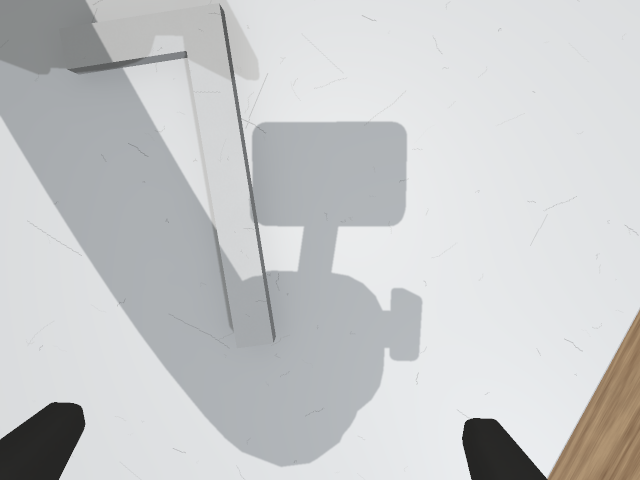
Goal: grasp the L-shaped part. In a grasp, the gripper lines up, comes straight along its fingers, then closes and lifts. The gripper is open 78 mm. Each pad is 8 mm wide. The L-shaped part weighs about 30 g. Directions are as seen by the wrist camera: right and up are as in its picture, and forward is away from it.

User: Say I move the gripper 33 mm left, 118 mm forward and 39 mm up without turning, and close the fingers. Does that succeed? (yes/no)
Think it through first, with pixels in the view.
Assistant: Open fingertips: (137, 234) and (311, 240)
Their height above the table: 6 mm
Way in: clear.
The fingers overlap it by 5 mm from their tips.
Width at the pads: 16 mm
Once gripped, the pads press on it about 5° from head-on.
Weight: about 30 g
Center of mass: (204, 147)
The pads can hold that.
Answer: yes
